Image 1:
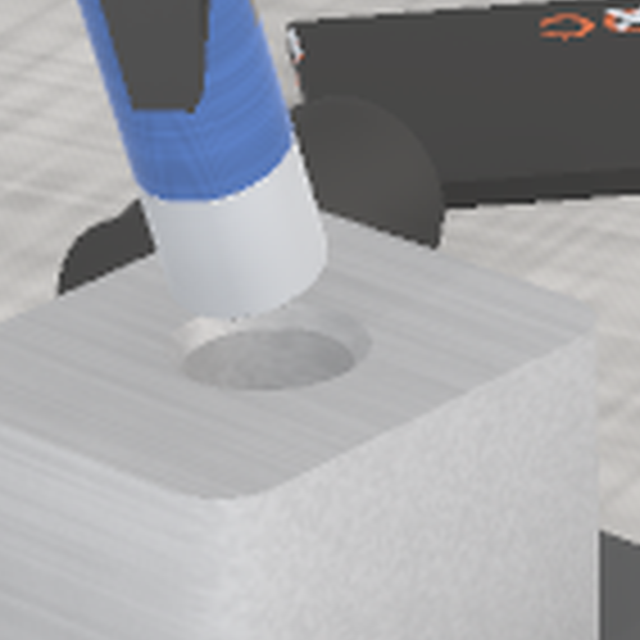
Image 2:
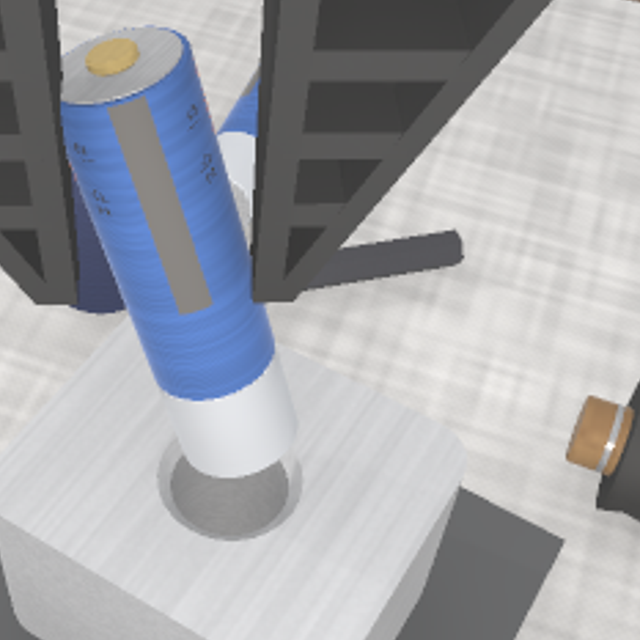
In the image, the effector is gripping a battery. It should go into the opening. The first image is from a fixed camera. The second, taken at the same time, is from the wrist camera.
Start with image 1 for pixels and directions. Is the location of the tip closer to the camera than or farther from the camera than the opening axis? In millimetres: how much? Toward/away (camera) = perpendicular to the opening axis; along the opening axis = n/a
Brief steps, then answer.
Image 1: tip at (249, 269), opening at (267, 346)
Image 2: tip at (240, 435), opening at (230, 477)
Let g be the gap along the axis, d the offset away from image 1's camera, and s the offset to the right in image 1
s ≈ -1.4 mm
In image 1 it looks 6.7 mm out along the axis: 0.91 g + 0.42 d = 6.7
In image 2 it looks 0.9 mm across the axis (right is positive): 0.96 d + 0.27 s = 0.9
Solving: g = 6.7 mm, d = 1.3 mm
=> farther, 1.3 mm

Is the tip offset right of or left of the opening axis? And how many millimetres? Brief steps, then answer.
Tip at (249, 269), opening at (267, 346)
Gap along the axis ≈ 6.8 mm
Pushed straight in, it lands at (251, 340)
Its miss has a component of 15.7 px left
Scale that way ≈ 11.42 px/mm
Offset = 15.7 / 11.42 = 1.4 mm
=> left, 1.4 mm

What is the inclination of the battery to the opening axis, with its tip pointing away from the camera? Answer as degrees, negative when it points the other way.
+13

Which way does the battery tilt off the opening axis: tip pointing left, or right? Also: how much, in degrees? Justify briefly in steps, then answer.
Tip at (249, 269)
10 mm back along its center line: (221, 179)
If it were straight, that would be at (244, 162)
The difference has a component of 24.0 px left
At about 11.61 px/mm, that's 24.0 / 11.61 = 2.1 mm
Its top leans asin(2.1 / 10) = 12° that way, so its tip points right
=> right, 12°

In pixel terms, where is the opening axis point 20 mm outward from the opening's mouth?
(259, 133)

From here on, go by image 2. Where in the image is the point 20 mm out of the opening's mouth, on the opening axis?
(236, 377)

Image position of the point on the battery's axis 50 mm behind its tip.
(114, 63)

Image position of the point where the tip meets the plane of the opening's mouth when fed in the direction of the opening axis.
(238, 466)

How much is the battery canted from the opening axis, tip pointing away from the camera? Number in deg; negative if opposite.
-8

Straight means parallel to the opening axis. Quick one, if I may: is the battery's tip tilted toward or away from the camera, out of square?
Toward

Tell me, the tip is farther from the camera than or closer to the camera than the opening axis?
farther

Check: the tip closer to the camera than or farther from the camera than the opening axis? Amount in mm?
farther, 1.7 mm
